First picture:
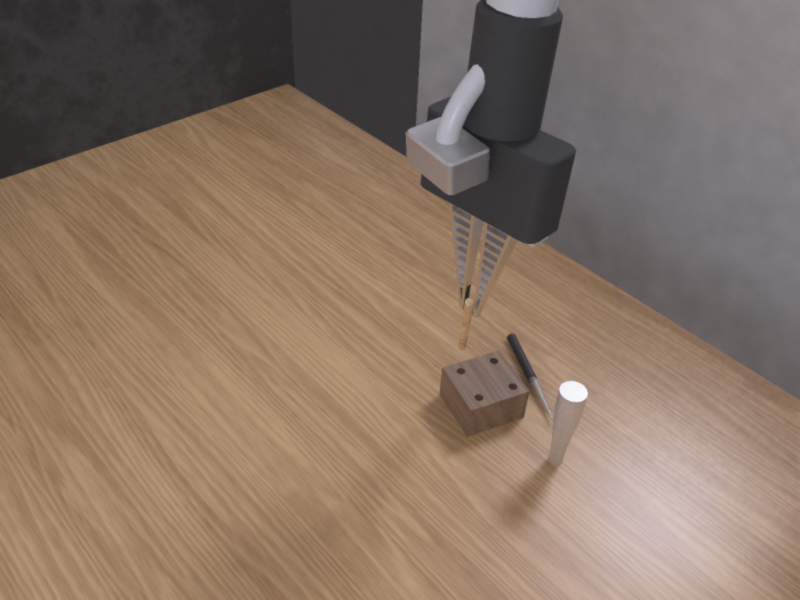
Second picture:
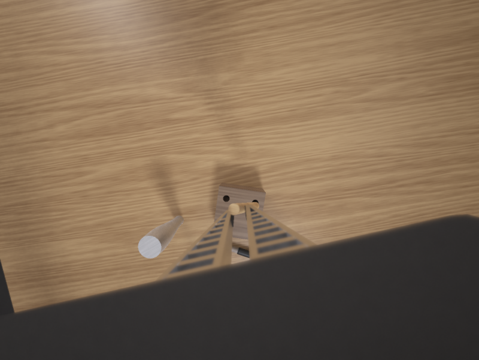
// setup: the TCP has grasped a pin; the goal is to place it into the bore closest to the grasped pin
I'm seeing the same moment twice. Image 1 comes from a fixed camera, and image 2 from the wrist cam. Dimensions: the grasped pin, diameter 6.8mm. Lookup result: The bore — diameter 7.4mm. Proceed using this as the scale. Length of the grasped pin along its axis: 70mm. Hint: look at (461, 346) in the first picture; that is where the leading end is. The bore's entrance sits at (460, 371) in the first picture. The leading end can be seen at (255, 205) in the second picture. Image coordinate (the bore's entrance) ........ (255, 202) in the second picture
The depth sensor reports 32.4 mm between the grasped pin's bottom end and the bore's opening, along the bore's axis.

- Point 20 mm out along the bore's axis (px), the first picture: (463, 354)
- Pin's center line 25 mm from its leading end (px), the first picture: (464, 331)
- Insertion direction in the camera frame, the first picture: [-0.04, 0.75, 0.66]
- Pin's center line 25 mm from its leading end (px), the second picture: (249, 206)
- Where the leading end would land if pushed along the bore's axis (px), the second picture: (253, 199)
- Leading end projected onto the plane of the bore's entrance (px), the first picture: (458, 374)
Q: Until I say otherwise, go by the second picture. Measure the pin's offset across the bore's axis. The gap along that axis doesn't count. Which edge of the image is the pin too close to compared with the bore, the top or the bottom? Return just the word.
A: top
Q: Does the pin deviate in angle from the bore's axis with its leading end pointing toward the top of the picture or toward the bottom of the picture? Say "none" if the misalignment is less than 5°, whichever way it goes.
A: Down
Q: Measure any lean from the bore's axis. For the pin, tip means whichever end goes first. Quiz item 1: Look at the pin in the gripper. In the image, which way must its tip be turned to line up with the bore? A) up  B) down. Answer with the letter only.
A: A
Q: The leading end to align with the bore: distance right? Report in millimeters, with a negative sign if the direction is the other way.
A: 2
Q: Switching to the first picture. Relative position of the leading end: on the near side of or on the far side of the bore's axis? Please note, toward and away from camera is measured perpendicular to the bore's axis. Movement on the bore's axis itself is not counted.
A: Near side
